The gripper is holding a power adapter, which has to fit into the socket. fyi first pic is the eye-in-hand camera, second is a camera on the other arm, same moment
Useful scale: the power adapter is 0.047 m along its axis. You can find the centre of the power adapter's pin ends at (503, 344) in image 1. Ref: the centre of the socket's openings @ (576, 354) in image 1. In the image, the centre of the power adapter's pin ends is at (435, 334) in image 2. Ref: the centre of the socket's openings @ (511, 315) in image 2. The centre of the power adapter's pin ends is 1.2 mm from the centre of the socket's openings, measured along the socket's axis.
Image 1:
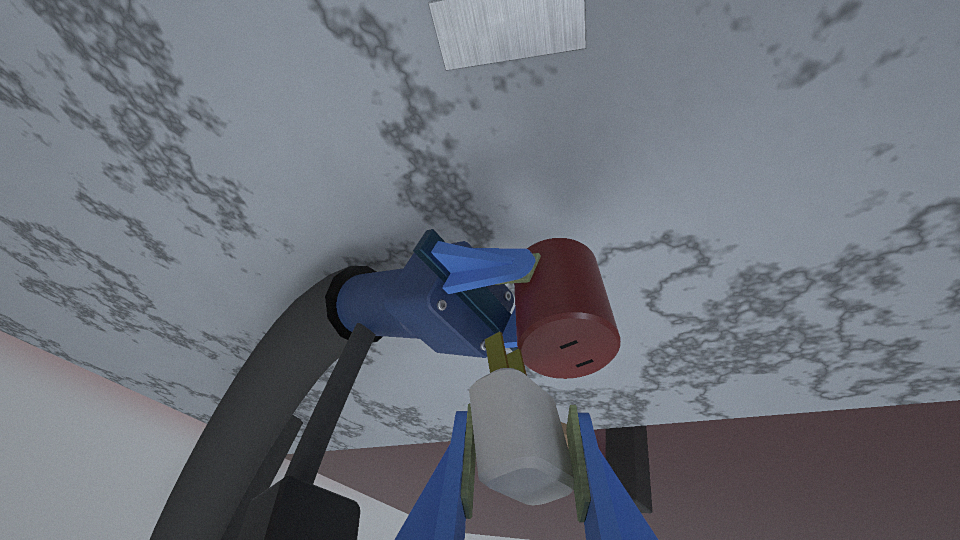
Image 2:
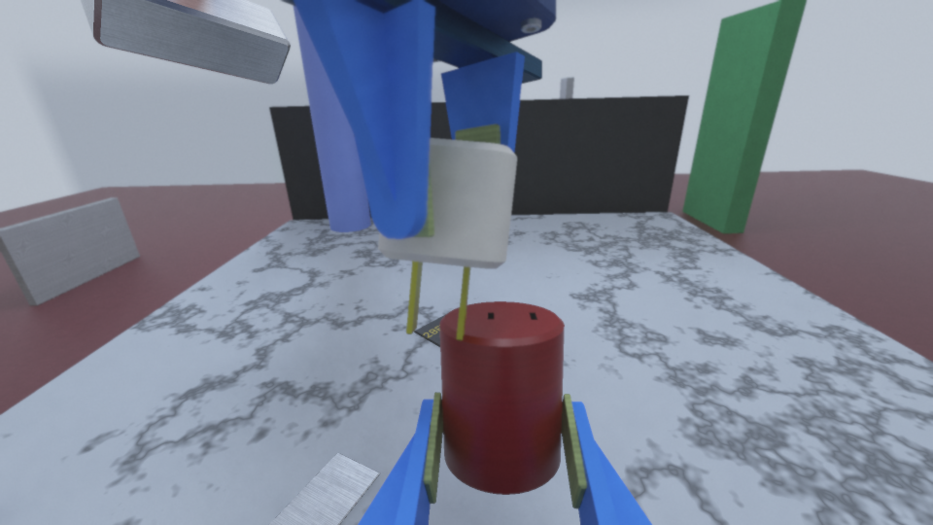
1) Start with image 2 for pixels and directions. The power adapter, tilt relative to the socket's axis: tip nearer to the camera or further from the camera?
nearer

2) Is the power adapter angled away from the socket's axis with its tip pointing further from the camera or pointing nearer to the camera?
nearer

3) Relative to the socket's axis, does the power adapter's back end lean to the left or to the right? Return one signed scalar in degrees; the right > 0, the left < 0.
7

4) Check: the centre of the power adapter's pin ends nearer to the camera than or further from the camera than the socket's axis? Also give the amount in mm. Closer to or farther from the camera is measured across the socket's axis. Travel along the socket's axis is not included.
nearer, 17.6 mm

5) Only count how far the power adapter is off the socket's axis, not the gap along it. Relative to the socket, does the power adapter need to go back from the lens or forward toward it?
Back from the lens, 17.6 mm.

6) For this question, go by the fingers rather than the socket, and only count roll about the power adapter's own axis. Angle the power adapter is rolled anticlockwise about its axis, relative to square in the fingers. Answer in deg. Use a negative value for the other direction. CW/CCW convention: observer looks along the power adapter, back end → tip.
31

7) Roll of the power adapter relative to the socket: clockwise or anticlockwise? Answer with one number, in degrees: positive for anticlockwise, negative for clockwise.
-1
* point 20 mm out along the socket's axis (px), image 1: (586, 403)
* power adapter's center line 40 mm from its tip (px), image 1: (526, 459)
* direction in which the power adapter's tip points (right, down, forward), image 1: [-0.12, -0.66, 0.74]
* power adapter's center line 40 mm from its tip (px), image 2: (450, 177)
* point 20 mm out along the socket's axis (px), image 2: (512, 250)
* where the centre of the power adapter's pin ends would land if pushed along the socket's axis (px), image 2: (436, 338)
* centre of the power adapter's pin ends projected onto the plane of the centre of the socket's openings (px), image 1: (502, 341)
